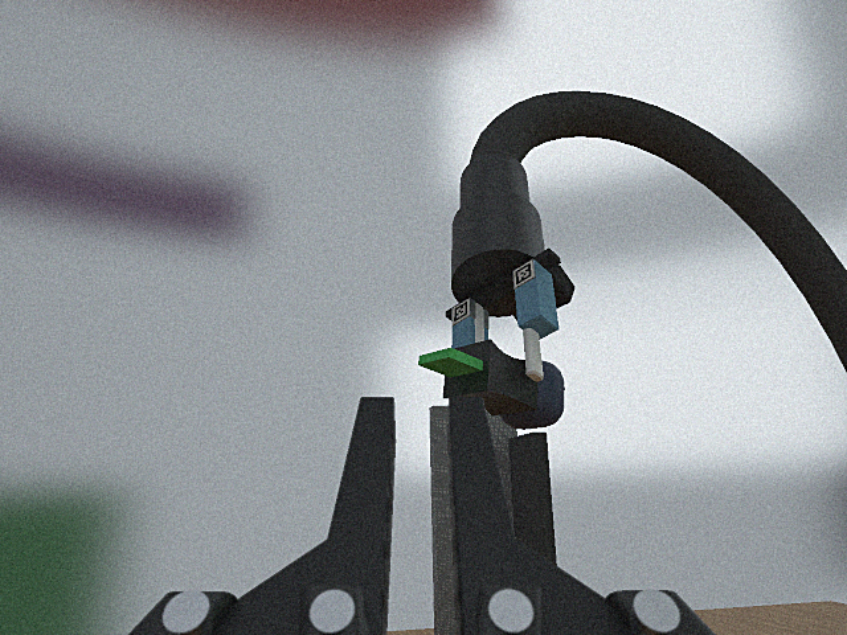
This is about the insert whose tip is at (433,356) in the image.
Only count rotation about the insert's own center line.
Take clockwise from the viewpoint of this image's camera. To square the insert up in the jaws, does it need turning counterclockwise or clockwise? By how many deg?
Counterclockwise, 16°
